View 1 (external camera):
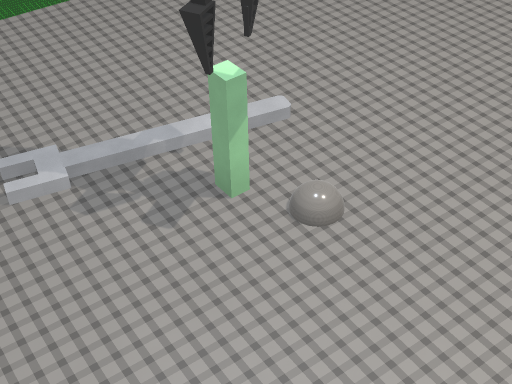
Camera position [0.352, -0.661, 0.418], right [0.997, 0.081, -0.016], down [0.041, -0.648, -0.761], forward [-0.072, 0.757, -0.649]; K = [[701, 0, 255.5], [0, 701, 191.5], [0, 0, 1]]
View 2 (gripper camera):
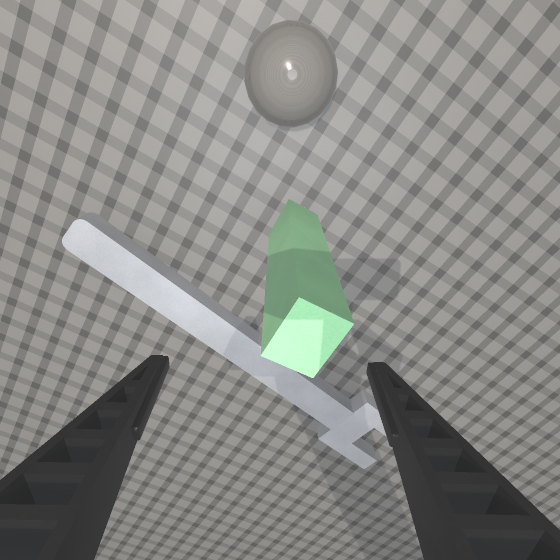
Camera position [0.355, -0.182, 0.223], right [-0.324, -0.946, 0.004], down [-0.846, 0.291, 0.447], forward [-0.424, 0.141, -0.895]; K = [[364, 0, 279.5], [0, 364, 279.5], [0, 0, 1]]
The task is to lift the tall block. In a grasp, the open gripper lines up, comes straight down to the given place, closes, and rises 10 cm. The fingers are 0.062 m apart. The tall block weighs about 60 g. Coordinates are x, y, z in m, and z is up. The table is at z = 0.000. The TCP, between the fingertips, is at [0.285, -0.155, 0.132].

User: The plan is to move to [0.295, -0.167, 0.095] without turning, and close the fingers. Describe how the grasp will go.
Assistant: A finger catches its edge, and pushes it aside.

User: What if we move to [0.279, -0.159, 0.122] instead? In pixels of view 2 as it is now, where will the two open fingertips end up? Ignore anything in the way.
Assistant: [198, 351] and [378, 357]

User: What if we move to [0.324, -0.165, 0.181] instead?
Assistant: [21, 359] and [451, 372]
